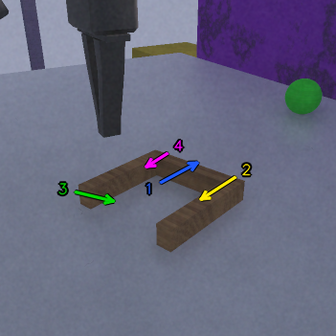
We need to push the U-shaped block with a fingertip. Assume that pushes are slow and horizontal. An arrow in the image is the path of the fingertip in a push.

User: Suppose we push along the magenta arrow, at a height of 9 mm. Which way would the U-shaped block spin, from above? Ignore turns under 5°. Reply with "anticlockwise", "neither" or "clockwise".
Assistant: anticlockwise
